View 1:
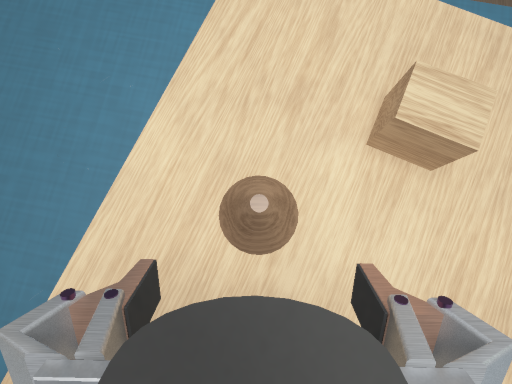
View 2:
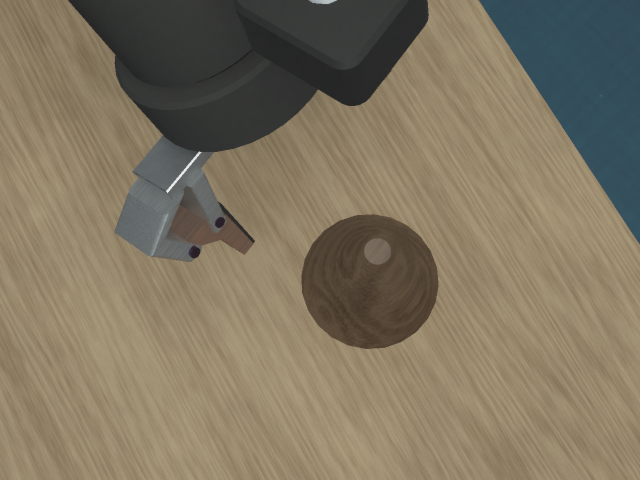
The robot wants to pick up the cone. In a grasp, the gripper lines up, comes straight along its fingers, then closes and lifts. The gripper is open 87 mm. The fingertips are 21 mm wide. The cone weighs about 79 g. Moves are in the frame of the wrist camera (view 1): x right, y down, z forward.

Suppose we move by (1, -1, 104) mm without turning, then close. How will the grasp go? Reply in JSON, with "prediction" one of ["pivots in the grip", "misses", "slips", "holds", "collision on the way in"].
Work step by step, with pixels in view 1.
Open fingertips: (204, 239) and (311, 241)
Their height above the table: 36 mm
Way in: clear.
The fingers overlap it by 4 mm from their tips.
They meet a corner or a slope.
That's too steep for friction to hold.
Answer: {"prediction": "slips"}
